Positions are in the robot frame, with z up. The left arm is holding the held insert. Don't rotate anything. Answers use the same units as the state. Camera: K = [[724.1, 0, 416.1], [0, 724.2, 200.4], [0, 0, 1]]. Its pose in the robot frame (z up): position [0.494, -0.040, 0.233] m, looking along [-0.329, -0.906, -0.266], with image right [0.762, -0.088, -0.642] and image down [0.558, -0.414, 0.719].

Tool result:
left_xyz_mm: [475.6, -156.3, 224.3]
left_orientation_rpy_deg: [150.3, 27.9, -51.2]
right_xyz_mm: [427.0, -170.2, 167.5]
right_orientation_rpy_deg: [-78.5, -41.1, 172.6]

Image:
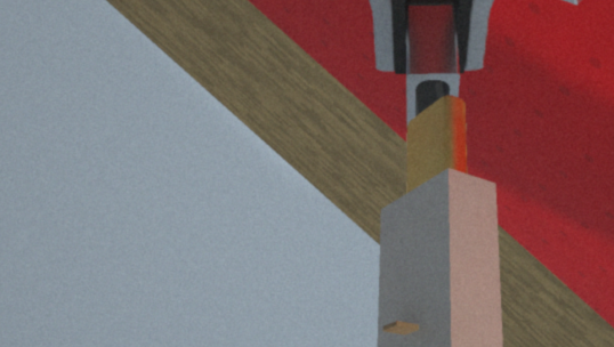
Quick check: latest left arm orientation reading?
[150.3, 27.9, -51.2]
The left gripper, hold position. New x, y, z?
[475.6, -156.3, 224.3]
